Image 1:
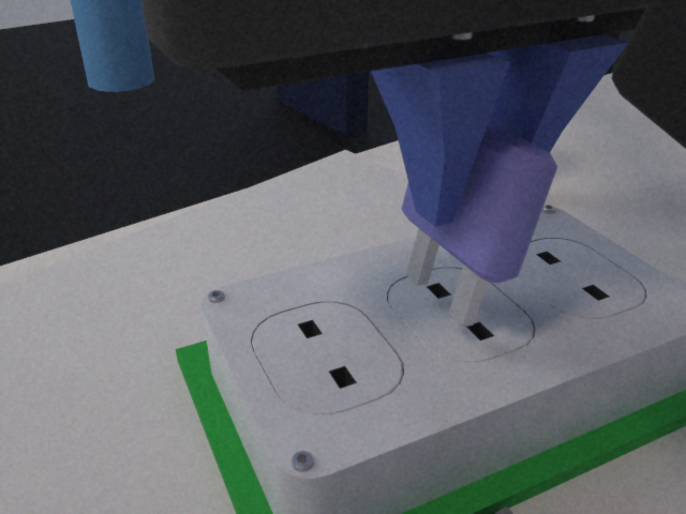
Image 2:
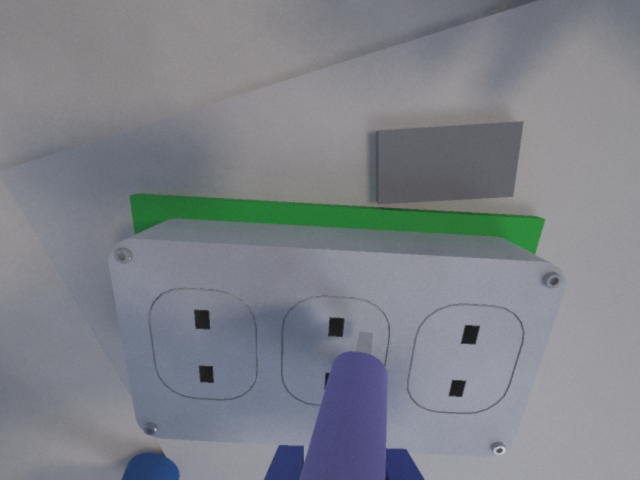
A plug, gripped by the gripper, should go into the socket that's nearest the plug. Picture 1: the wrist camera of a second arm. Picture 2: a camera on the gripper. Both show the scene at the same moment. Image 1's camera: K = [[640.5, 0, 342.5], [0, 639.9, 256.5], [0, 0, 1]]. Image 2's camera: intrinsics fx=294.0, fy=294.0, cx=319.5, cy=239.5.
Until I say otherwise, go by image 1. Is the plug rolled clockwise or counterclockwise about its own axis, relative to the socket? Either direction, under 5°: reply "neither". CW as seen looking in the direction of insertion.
neither

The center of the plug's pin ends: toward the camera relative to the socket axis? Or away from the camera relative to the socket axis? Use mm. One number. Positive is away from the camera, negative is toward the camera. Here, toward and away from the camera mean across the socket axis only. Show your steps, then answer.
Image 1: tip at [437, 299], socket at [458, 310]
Image 2: tip at [363, 369], socket at [334, 355]
Let g be the gap along the axis, d the offset away from image 1's camera, and s the offset to the right in image 1
s ≈ -6.4 mm
In image 1 it looks 2.0 mm out along the axis: 0.8 g + 0.6 d + 0.01 s = 2.0
In image 2 it looks 9.0 mm across the axis (right is positive): -0.68 d - 0.73 s = 9.0
Solving: g = 7.4 mm, d = -6.4 mm
Answer: -6.4

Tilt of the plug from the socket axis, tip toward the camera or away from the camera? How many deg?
toward, 8°

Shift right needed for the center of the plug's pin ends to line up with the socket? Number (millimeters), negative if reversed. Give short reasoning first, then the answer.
Tip at [437, 299], socket at [458, 310]
Gap along the axis ≈ 7.4 mm
Pushed straight in, it lands at [435, 320]
Its miss has a component of 21.9 px left
Scale that way ≈ 3.4 px/mm
Offset = 21.9 / 3.4 = 6.4 mm
Answer: 6.4

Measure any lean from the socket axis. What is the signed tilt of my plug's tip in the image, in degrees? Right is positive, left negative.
-9°

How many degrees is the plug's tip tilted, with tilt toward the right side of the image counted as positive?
-9°

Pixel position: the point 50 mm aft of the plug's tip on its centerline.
[487, 133]

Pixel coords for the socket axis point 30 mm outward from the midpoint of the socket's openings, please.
[469, 223]

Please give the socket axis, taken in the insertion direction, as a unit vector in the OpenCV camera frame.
[0.00, 0.84, 0.54]

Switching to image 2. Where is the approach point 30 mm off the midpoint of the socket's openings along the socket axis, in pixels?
[337, 438]

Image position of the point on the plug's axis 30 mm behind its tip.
[349, 466]

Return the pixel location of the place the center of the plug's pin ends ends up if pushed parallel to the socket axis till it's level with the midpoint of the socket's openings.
[360, 354]
